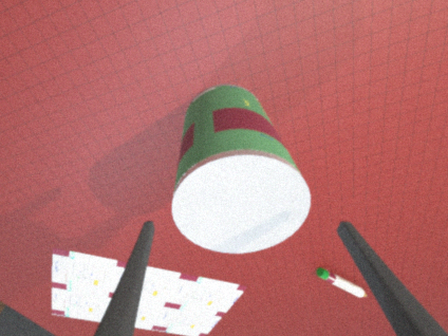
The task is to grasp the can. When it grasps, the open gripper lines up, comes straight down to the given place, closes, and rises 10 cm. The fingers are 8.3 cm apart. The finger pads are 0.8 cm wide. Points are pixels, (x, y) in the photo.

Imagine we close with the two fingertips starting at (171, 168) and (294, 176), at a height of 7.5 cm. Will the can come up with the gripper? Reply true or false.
true
